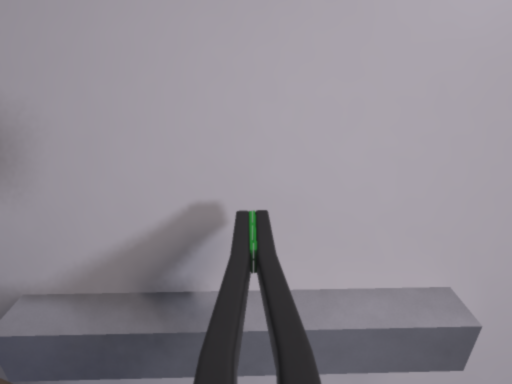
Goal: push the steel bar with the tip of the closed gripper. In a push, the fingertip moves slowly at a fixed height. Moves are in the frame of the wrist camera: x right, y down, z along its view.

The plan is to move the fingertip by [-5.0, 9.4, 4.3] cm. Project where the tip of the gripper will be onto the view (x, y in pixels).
[171, 369]

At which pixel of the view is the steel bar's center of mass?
[239, 332]

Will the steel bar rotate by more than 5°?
Yes
